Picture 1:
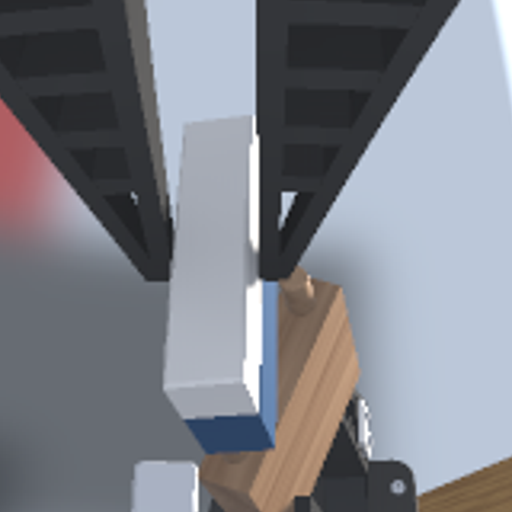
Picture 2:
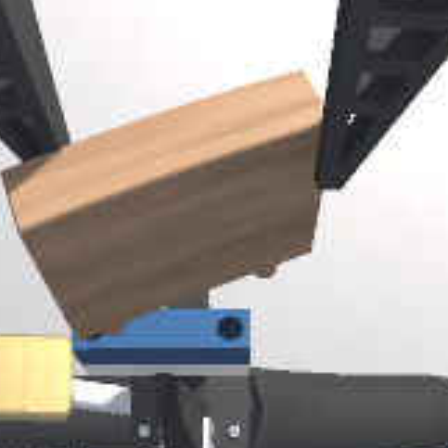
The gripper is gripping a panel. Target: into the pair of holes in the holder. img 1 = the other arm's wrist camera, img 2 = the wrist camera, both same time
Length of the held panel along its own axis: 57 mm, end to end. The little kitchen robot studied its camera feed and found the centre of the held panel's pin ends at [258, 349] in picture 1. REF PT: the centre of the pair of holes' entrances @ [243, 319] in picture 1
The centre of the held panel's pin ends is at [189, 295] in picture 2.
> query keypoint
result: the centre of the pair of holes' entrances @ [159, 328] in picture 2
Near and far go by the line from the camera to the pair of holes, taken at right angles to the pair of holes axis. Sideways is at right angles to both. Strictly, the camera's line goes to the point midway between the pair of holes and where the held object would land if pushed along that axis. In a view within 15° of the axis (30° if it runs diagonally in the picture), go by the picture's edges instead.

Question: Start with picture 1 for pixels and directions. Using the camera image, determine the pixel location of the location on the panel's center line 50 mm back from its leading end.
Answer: [299, 442]
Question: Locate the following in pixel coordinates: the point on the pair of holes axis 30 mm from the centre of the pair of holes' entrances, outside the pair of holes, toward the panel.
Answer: [274, 396]
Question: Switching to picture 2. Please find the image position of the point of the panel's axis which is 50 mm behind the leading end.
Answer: [170, 166]
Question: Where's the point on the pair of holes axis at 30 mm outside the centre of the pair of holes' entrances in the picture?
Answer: [146, 279]
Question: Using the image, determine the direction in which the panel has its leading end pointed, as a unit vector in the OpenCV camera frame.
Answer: [-0.03, 0.29, 0.96]
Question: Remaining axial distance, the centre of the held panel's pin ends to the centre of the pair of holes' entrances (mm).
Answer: 27.8 mm
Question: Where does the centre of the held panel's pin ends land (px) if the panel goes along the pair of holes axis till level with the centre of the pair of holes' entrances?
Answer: [196, 338]
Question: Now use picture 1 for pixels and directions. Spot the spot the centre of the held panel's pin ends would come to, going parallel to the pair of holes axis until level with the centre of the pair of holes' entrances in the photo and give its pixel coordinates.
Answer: [228, 273]
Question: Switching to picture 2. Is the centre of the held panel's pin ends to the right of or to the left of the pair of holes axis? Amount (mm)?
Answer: Right, 8.6 mm
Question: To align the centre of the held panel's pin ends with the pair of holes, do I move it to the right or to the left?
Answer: Left
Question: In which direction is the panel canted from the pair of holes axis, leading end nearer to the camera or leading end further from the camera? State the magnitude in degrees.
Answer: Nearer, 1°
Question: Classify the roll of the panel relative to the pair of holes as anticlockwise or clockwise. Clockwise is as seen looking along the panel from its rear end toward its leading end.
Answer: Anticlockwise
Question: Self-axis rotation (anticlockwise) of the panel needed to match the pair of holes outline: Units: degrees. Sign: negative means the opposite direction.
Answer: -23
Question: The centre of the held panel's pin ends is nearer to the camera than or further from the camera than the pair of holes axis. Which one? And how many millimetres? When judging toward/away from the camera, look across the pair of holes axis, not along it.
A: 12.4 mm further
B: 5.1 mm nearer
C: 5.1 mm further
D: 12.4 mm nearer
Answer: B
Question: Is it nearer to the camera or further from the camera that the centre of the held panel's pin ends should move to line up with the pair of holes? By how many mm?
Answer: Further, 5.1 mm
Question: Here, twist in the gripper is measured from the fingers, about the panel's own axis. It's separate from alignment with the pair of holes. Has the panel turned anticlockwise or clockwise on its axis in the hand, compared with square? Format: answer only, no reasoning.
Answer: Anticlockwise
